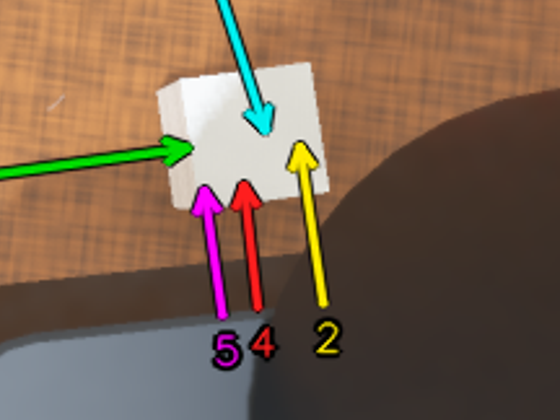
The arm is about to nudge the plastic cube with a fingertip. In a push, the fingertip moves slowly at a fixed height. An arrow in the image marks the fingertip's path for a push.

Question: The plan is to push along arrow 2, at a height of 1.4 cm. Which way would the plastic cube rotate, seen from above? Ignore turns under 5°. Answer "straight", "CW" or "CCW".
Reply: CCW

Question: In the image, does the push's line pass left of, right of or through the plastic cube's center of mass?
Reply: Right of it

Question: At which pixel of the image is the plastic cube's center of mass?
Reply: [238, 138]

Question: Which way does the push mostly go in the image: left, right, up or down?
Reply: up

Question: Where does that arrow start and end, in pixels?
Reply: From [323, 303] to [299, 146]
